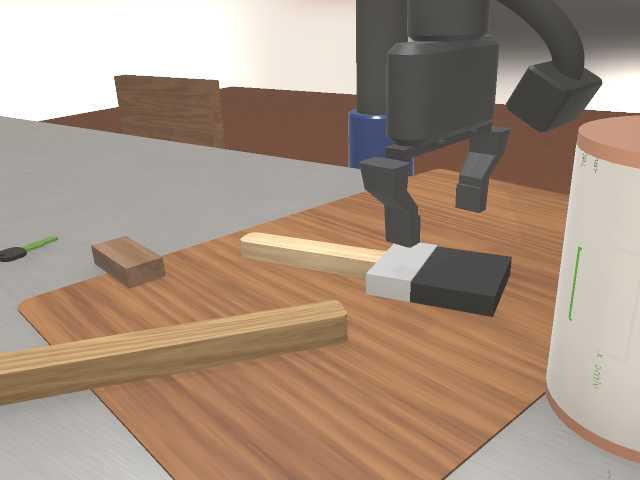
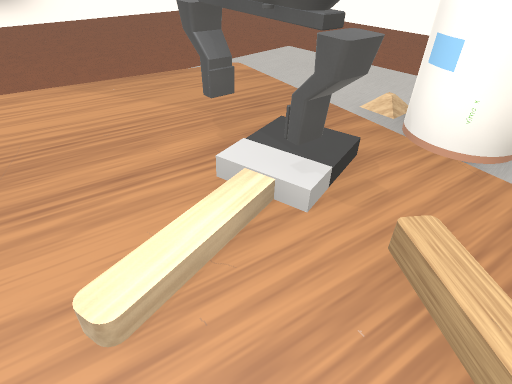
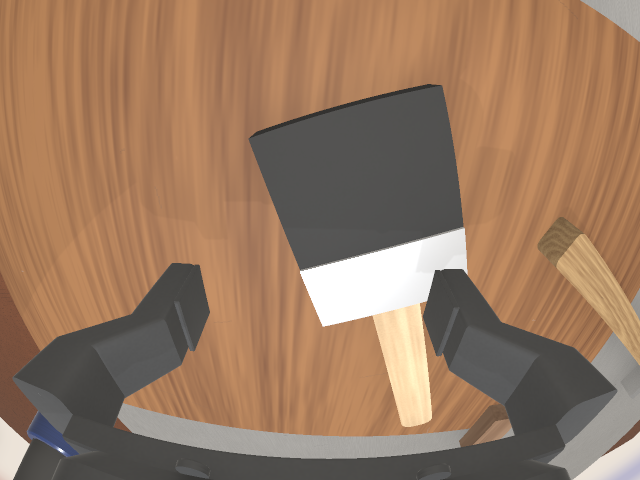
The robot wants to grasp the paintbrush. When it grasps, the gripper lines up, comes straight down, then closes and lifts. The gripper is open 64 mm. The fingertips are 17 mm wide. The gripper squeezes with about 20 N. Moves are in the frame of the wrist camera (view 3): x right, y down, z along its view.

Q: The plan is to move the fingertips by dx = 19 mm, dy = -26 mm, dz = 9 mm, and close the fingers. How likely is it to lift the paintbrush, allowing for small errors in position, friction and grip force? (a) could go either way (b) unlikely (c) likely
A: a
